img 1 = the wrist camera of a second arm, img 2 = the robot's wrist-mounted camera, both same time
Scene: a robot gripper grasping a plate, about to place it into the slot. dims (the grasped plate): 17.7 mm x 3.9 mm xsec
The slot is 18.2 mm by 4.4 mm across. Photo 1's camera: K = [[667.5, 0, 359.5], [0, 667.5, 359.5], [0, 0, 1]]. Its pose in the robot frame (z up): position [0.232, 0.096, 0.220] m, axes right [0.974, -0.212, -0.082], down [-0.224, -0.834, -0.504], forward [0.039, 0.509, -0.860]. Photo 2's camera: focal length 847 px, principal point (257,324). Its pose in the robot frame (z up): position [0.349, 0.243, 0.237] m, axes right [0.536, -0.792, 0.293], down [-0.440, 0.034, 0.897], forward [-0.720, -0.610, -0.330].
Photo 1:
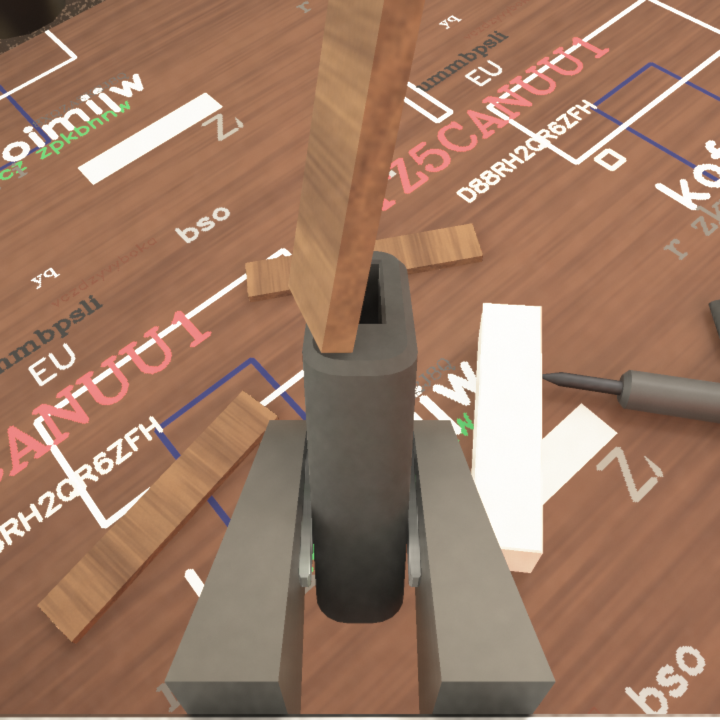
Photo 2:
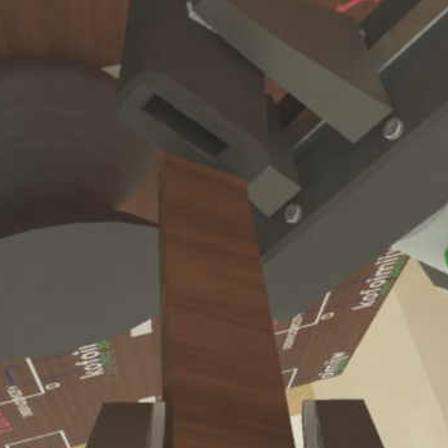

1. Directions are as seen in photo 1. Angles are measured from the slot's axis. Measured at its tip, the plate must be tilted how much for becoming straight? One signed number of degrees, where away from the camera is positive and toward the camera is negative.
+3°
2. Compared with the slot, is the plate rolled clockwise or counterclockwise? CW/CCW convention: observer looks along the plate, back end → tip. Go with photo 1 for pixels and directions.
counterclockwise
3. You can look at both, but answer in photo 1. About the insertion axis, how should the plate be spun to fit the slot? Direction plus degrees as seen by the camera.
CW 18°
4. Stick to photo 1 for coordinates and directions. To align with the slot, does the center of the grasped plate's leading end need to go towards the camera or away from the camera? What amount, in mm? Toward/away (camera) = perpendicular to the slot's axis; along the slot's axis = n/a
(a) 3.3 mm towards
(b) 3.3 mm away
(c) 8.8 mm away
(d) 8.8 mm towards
c
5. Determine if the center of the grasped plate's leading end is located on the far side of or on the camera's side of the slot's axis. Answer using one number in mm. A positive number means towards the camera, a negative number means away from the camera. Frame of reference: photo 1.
8.8
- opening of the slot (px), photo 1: (365,288)
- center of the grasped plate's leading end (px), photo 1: (317,318)
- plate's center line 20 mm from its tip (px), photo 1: (344,163)
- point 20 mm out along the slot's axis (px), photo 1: (365,144)
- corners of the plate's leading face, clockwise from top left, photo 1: (287,287), (315,288), (352,353), (320,354)
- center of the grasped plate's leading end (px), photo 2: (201,173)
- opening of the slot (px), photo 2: (185,129)
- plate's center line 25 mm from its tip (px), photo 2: (208,239)
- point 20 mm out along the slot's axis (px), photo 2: (182,195)
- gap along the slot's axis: 0.5 mm
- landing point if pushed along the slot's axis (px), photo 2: (201,172)
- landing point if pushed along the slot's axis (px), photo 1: (317,321)
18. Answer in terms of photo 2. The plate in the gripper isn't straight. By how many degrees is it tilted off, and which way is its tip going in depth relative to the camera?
10°, tip away from the camera
